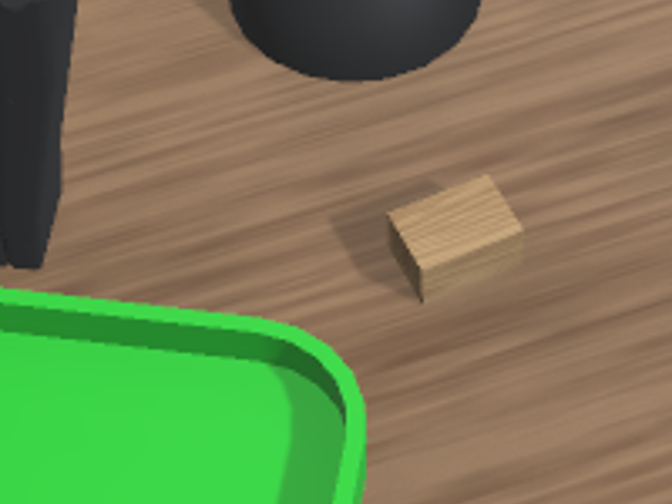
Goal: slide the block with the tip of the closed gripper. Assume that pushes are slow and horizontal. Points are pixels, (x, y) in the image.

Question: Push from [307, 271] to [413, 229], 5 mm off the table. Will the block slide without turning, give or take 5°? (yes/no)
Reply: no
